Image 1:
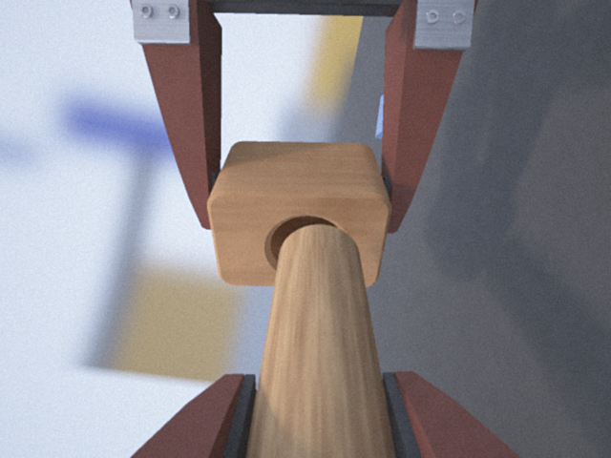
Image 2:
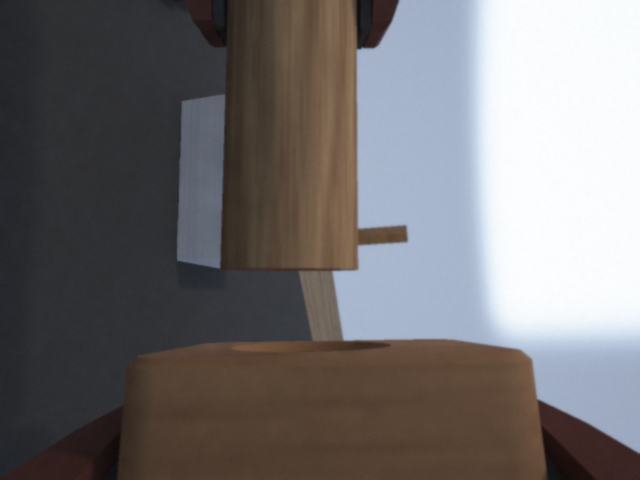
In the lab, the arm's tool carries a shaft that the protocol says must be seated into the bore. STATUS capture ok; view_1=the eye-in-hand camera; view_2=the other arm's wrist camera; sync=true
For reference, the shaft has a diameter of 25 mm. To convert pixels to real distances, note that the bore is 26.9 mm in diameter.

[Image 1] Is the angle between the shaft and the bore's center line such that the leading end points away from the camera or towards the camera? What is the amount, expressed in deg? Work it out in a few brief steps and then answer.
Leading end at (319, 259)
50 mm back along its center line: (320, 409)
If it were straight, that would be at (324, 425)
The difference has a component of 14.1 px towards the camera
At about 2.55 px/mm, that's 14.1 / 2.55 = 5.5 mm
Its tail end leans asin(5.5 / 50) = 6° that way, so its leading end points away from the camera
So: away, 6°
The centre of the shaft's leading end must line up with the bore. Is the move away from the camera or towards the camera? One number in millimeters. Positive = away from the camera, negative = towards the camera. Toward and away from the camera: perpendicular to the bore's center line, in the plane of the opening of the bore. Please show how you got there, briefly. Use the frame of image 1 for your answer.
Image 1: leading end at (319, 259), bore at (307, 250)
Image 2: leading end at (290, 269), bore at (311, 345)
Let g be the gap along the axis, d the offset away from image 1's camera, and s the offset to the right in image 1
s ≈ 3.8 mm
In image 1 it looks 2.9 mm out along the axis: 0.64 g + 0.77 d - 0.02 s = 2.9
In image 2 it looks 13.6 mm out along the axis: 1.0 g + 0.06 d = 13.6
Solving: g = 14.1 mm, d = -7.8 mm
So: 7.8
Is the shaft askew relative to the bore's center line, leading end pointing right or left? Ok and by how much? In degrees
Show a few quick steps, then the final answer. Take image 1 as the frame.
Leading end at (319, 259)
50 mm back along its center line: (320, 409)
If it were straight, that would be at (324, 425)
The difference has a component of 4.7 px left
At about 5.13 px/mm, that's 4.7 / 5.13 = 0.9 mm
Its tail end leans asin(0.9 / 50) = 1° that way, so its leading end points right
So: right, 1°
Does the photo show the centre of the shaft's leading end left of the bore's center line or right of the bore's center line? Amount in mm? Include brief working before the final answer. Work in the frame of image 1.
Leading end at (319, 259), bore at (307, 250)
Gap along the axis ≈ 14.1 mm
Pushed straight in, it lands at (318, 232)
Its miss has a component of 10.9 px right
Scale that way ≈ 2.88 px/mm
Offset = 10.9 / 2.88 = 3.8 mm
So: right, 3.8 mm
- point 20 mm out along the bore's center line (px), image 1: (307, 291)
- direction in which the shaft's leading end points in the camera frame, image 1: [0.03, -0.50, 0.87]
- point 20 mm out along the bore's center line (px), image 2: (310, 246)
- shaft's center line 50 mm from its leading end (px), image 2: (293, 15)
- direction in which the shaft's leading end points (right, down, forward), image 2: [0.00, 1.00, -0.10]
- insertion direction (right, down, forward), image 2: [0.02, 0.98, -0.21]
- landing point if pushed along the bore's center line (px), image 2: (290, 348)
